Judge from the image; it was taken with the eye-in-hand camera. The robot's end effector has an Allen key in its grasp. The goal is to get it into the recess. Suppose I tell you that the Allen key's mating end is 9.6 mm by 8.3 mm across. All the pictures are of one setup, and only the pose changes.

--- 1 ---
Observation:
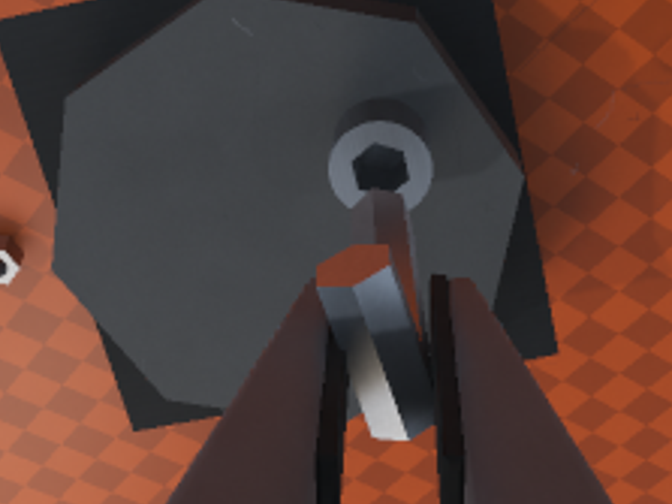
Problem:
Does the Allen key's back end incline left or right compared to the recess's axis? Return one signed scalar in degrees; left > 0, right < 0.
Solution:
-3

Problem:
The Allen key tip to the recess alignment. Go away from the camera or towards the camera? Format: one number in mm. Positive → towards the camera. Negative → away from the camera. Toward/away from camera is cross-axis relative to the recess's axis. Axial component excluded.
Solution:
1

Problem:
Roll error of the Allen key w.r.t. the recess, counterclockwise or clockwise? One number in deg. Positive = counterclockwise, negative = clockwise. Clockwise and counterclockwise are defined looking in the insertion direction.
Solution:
5

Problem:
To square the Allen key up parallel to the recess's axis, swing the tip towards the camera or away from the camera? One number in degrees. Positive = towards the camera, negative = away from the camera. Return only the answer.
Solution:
-1

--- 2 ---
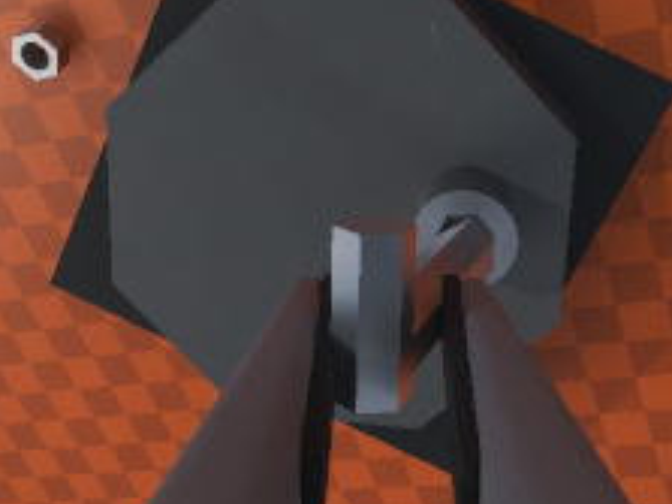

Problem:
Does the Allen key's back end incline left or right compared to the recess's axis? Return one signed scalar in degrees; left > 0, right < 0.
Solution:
13

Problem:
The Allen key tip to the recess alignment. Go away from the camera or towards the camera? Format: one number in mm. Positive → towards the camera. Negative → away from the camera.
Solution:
-3

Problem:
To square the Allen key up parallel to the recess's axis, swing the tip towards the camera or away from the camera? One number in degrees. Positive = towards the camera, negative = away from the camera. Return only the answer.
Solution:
5

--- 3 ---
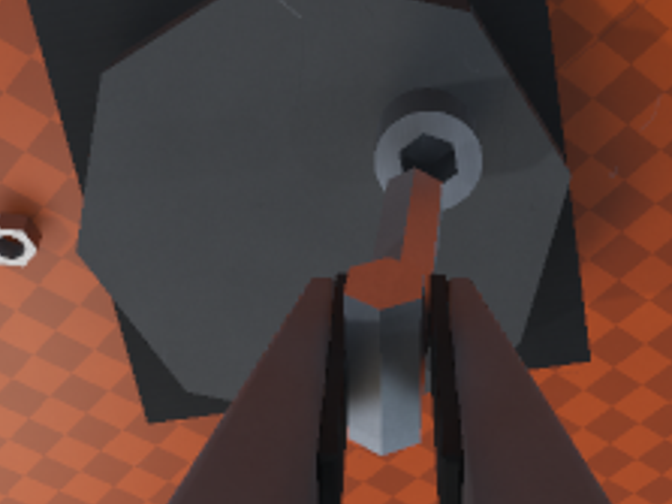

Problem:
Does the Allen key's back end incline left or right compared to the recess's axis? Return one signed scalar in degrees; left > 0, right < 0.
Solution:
6

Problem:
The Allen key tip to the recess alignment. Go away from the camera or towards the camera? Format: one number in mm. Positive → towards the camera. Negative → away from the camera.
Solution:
1

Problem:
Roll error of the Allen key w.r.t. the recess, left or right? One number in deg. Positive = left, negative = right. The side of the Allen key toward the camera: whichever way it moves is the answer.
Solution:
-10

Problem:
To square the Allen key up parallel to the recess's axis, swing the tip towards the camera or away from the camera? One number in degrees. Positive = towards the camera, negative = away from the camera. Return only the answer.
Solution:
-8

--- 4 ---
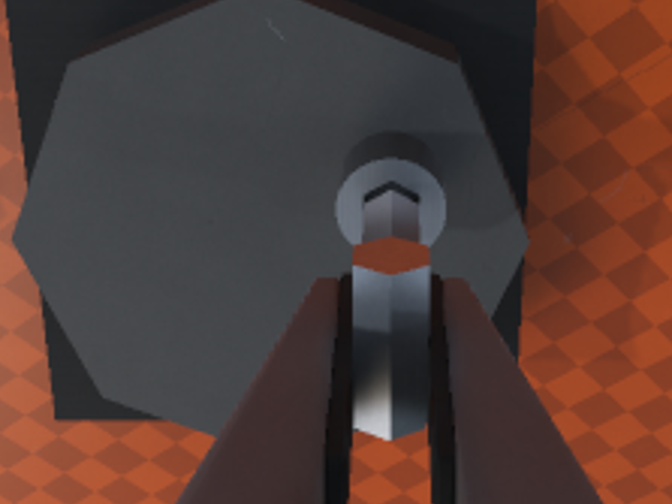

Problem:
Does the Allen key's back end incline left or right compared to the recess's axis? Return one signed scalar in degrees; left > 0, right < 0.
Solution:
0

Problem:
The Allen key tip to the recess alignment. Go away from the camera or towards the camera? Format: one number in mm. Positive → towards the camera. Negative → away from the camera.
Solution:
0

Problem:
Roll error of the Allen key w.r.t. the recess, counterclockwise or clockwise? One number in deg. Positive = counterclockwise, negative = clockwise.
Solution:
0

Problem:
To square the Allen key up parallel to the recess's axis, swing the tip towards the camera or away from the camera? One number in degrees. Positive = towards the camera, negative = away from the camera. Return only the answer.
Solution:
0

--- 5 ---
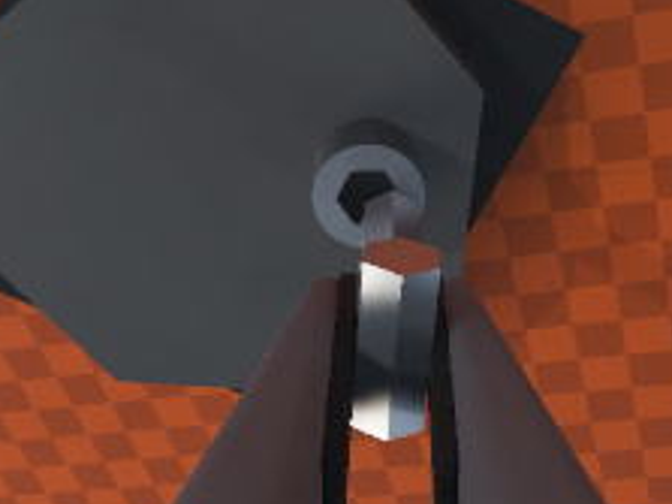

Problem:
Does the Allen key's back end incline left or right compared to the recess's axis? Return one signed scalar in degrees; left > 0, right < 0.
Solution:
2

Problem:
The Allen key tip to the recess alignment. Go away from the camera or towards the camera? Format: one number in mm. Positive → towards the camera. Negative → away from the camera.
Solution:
3

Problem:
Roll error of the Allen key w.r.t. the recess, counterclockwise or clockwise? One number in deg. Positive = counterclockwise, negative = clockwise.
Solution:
23

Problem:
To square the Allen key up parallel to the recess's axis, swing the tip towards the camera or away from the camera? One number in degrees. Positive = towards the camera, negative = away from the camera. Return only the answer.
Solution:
0

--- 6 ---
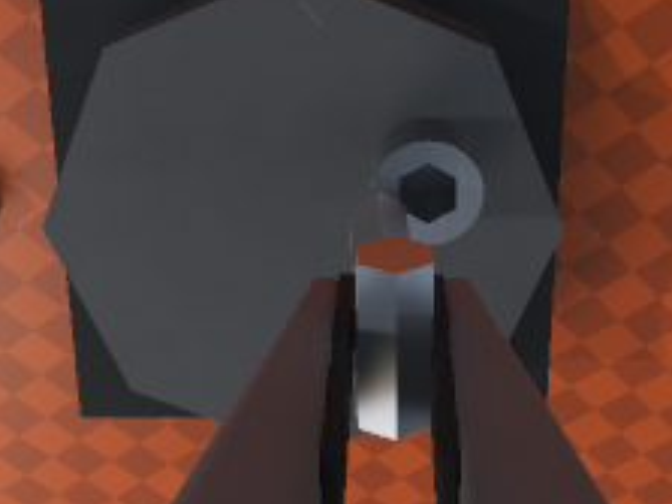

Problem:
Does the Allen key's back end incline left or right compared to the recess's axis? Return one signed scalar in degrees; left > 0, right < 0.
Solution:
-3

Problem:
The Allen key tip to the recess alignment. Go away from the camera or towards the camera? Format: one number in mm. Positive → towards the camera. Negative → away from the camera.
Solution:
3

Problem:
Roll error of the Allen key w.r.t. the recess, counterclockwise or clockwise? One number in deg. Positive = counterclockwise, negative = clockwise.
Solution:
0

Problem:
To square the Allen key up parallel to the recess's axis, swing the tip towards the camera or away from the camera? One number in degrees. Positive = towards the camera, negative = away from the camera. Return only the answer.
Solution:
-2

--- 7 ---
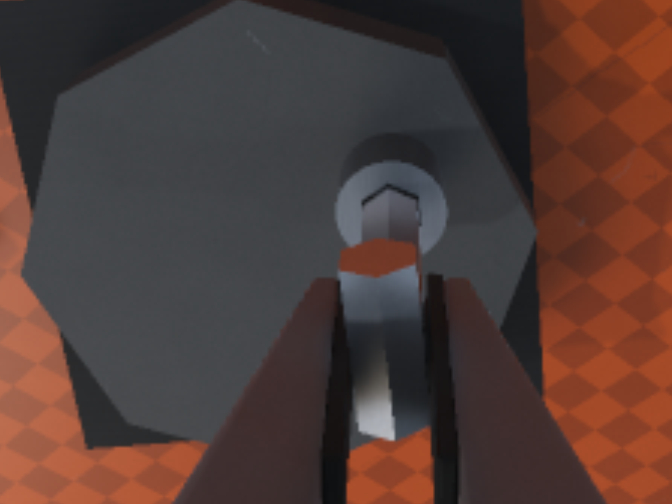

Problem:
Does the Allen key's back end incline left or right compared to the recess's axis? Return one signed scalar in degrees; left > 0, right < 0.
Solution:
0

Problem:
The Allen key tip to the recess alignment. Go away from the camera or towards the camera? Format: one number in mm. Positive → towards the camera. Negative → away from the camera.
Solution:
0

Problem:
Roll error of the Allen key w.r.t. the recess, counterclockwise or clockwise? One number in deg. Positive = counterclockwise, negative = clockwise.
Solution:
0

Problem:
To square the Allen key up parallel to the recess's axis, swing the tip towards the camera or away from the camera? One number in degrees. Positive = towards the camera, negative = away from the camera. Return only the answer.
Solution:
0

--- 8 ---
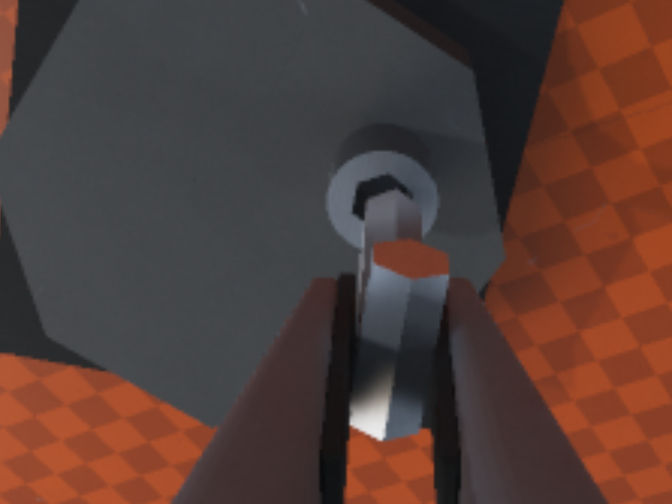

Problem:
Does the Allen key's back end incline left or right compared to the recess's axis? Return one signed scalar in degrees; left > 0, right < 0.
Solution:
0

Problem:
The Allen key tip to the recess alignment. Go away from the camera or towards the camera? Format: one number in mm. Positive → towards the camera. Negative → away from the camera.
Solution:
1

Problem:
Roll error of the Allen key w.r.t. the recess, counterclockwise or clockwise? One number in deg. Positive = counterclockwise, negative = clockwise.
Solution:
3

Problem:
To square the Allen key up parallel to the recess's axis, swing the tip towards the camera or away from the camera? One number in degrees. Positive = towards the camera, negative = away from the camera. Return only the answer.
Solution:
0
